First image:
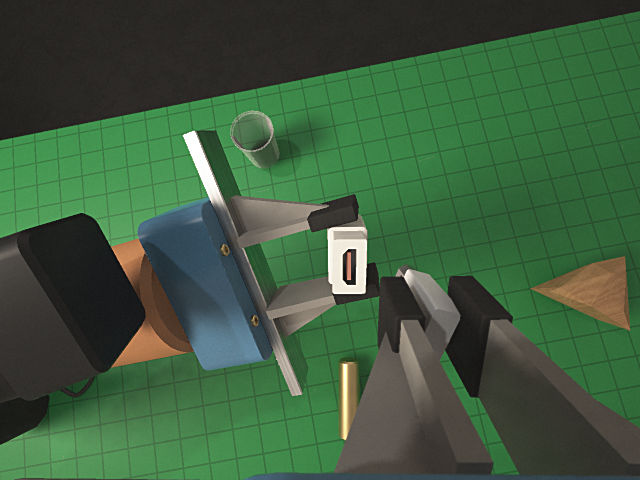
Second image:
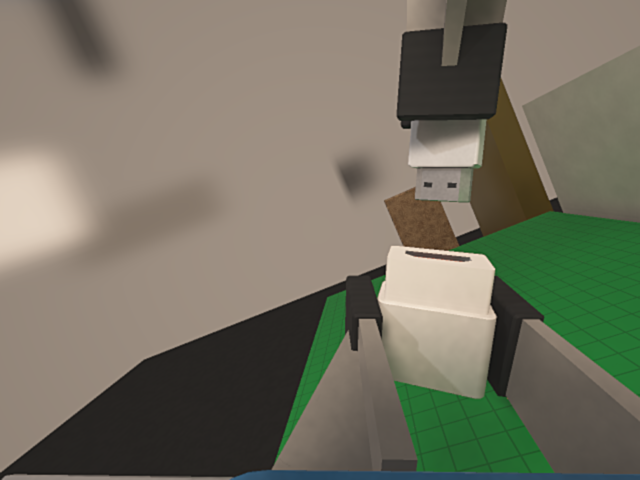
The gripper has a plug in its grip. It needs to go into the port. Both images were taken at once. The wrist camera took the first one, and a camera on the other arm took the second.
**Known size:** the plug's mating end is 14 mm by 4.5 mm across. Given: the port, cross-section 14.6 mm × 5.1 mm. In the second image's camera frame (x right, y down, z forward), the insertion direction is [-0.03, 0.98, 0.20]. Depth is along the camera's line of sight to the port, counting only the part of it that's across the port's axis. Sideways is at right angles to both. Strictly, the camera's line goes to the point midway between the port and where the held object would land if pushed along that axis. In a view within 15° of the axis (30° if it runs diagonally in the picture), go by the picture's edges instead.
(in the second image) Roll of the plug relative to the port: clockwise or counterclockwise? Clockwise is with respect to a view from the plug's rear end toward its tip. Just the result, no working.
Clockwise
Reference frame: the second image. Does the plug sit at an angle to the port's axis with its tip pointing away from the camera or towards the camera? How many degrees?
4° towards
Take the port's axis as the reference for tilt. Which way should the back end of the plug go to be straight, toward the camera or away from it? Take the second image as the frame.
Toward the camera, by 4°.
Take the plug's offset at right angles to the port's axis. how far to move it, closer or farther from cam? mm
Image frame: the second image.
closer, 16.0 mm
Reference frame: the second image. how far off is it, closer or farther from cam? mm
farther, 16.0 mm
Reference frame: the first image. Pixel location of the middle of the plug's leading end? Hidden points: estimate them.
[399, 282]
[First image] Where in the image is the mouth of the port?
[349, 267]
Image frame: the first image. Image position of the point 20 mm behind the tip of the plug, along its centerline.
[420, 315]
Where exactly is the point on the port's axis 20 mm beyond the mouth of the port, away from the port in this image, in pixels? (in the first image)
[354, 294]
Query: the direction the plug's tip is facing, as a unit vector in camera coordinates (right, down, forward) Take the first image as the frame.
[-0.05, -0.30, 0.95]
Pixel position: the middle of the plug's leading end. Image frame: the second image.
[440, 201]
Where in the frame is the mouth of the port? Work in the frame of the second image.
[437, 256]
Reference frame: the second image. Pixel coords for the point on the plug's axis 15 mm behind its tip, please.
[445, 144]
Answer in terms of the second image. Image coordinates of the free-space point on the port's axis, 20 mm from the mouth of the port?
[447, 169]
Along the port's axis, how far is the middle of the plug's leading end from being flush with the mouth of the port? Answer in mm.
11.4 mm
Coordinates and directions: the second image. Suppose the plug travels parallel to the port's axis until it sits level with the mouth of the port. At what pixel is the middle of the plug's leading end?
[436, 241]
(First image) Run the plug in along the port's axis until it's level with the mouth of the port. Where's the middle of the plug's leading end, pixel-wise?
[392, 268]
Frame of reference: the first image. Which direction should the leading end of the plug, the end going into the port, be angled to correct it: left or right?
right
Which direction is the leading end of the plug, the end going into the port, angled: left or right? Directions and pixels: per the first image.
left
